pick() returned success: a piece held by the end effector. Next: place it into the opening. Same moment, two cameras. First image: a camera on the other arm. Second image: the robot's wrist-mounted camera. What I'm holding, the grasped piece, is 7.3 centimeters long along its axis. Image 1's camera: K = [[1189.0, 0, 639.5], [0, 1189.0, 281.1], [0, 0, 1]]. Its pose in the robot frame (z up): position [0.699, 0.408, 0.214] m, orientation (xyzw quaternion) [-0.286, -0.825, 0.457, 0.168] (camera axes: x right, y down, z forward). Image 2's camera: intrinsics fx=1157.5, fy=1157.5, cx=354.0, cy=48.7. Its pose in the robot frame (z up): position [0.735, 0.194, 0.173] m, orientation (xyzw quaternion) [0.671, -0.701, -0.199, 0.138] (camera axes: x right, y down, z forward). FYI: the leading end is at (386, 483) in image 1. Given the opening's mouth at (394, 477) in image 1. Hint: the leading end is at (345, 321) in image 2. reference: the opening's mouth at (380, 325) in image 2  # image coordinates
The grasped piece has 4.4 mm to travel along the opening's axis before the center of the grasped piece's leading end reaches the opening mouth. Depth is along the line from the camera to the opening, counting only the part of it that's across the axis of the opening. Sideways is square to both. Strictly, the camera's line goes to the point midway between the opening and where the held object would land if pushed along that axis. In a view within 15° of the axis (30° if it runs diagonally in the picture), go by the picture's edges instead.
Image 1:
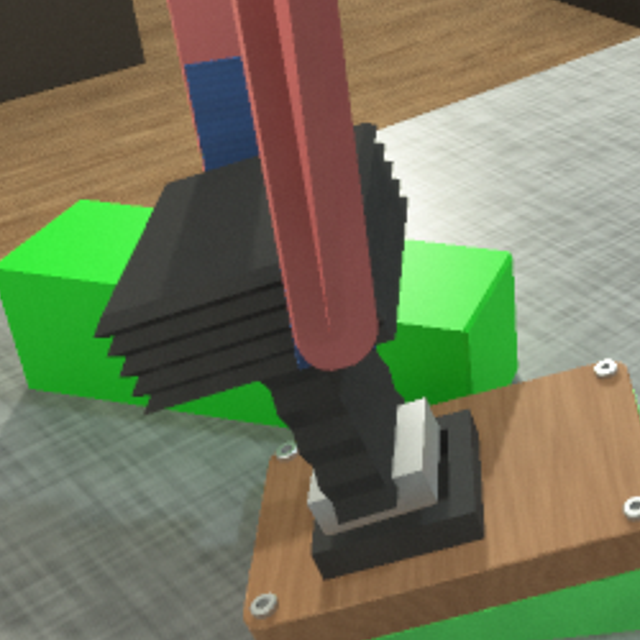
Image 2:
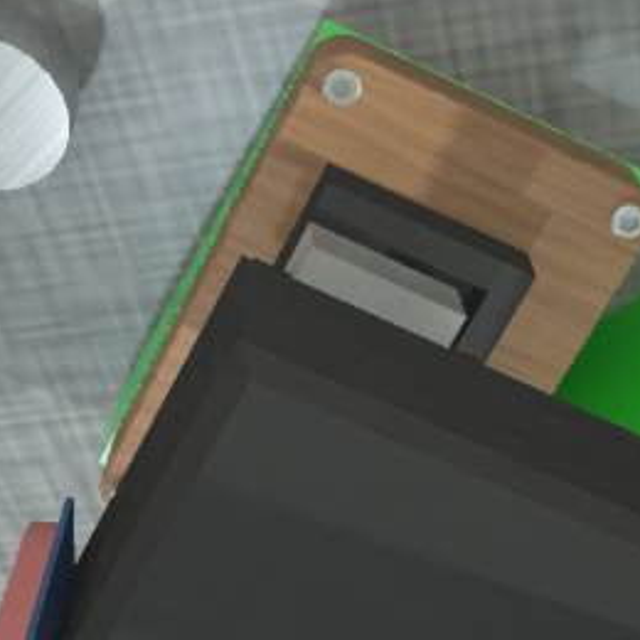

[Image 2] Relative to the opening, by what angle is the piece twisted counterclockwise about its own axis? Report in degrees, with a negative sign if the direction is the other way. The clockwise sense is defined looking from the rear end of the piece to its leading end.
-1
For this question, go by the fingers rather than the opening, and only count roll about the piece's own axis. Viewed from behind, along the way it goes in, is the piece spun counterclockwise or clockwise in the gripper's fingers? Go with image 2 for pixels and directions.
clockwise
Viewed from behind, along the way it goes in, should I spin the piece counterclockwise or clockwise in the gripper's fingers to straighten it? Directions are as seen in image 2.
counterclockwise
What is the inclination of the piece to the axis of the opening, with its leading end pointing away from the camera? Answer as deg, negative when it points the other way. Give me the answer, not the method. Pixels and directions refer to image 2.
3
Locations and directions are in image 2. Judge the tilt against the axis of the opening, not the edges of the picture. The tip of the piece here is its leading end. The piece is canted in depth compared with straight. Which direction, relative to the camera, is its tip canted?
Away from the camera
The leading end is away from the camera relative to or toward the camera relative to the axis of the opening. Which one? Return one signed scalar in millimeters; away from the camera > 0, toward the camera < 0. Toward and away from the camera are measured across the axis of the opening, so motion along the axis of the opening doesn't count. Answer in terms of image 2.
-4
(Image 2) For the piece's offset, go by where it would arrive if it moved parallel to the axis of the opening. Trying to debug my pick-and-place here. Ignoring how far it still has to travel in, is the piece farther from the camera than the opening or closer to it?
Closer
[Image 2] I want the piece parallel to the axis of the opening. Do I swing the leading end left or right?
right
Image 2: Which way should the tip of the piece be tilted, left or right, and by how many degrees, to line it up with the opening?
Right, 3 degrees
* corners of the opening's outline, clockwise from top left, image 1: (343, 455), (447, 428), (449, 500), (336, 530)
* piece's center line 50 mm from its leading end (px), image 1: (294, 306)
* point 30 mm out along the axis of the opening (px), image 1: (352, 377)
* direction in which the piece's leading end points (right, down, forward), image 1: [0.26, 0.81, 0.52]
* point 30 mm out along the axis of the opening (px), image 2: (390, 437)
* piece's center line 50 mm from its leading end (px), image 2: (373, 522)
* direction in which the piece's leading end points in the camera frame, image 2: [-0.07, -0.24, 0.97]
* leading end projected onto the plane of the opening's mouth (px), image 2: (344, 307)
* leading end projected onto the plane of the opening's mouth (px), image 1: (392, 496)
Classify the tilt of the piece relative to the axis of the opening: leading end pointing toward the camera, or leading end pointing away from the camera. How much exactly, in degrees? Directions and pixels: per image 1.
toward, 2 degrees
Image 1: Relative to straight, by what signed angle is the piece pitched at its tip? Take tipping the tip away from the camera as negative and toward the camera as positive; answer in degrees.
+2°
